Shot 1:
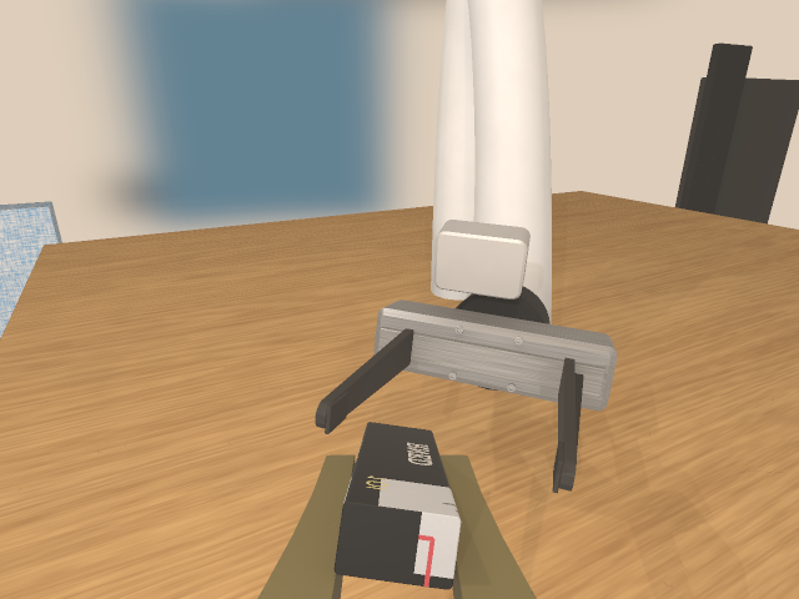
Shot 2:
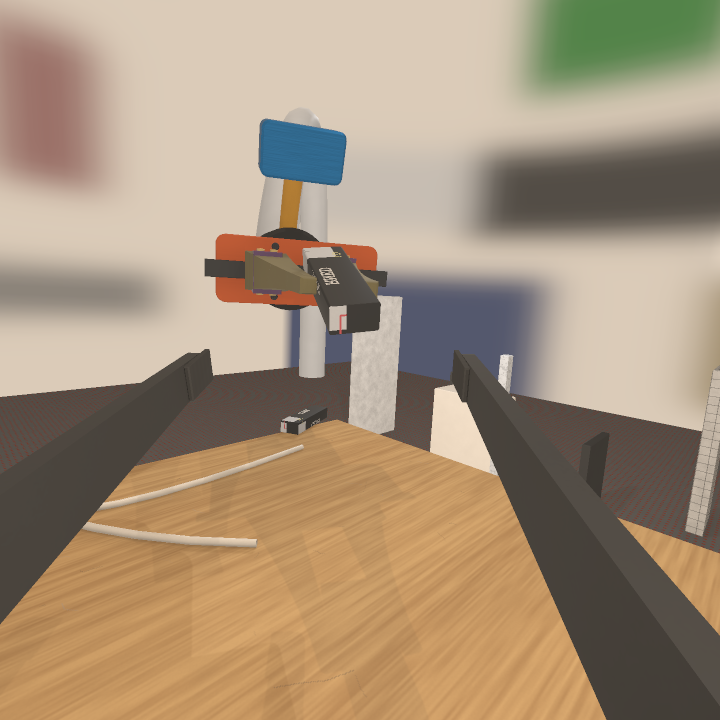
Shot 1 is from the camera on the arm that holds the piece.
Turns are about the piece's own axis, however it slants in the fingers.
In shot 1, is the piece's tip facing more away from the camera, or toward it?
Away

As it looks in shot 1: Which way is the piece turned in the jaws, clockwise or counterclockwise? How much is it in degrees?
Clockwise, 8°
